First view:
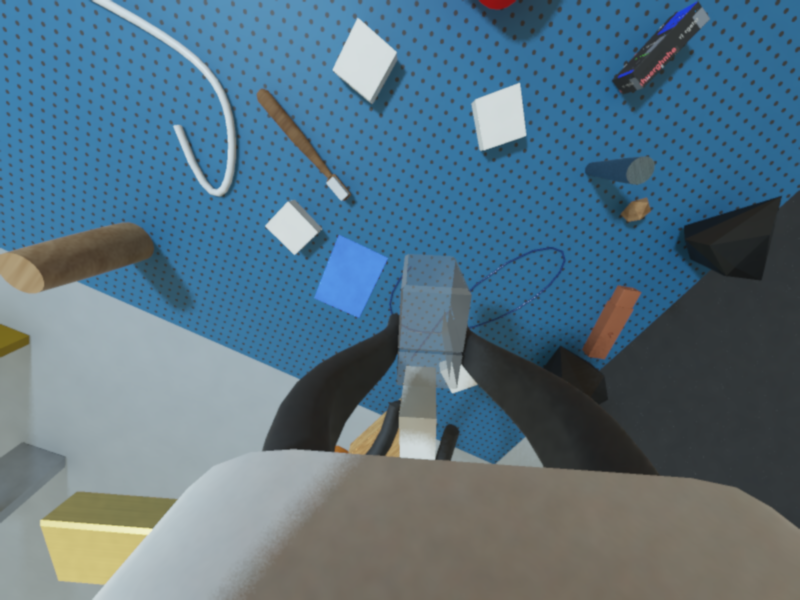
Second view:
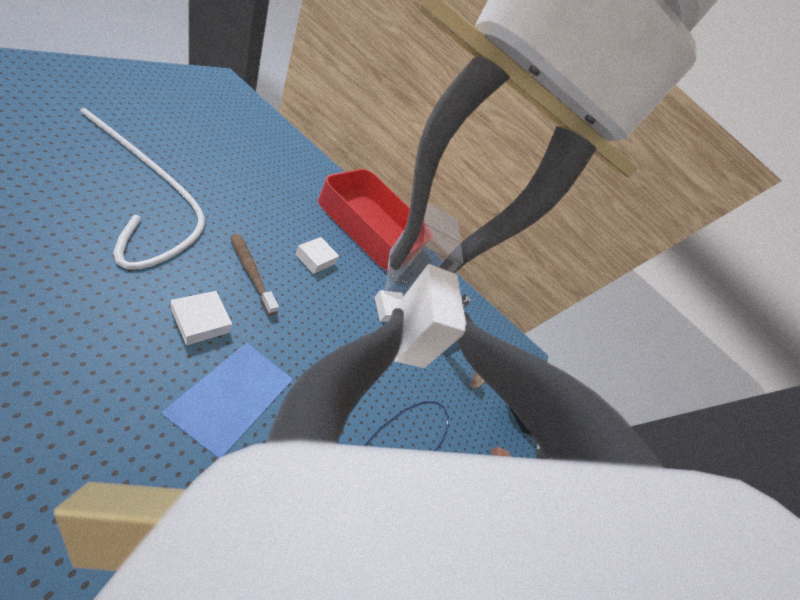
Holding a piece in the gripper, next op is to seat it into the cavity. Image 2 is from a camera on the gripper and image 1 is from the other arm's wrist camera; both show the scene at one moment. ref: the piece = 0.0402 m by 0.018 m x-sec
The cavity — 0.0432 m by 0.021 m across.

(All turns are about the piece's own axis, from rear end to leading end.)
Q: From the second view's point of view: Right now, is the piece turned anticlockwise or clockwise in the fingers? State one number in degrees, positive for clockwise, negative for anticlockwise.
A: +25
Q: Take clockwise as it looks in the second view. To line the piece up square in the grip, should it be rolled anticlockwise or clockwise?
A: anticlockwise
